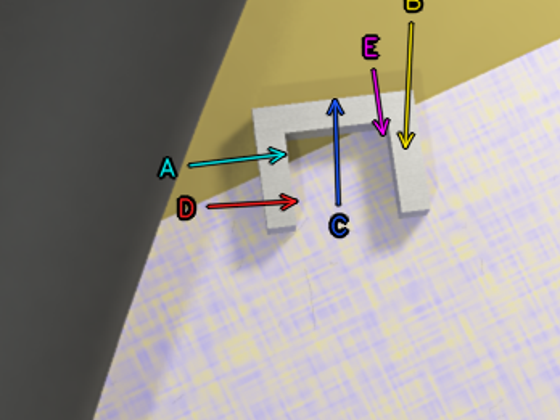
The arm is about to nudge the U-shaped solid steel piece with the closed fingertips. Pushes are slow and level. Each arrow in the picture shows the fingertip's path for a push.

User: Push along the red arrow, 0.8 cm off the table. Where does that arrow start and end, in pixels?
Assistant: From (208, 206) to (295, 201)

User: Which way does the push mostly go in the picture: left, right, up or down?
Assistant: right

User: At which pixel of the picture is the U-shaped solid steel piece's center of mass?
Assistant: (337, 148)

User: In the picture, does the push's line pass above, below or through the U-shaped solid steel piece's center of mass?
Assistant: Below it

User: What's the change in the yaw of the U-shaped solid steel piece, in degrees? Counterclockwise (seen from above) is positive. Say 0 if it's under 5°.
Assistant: 15
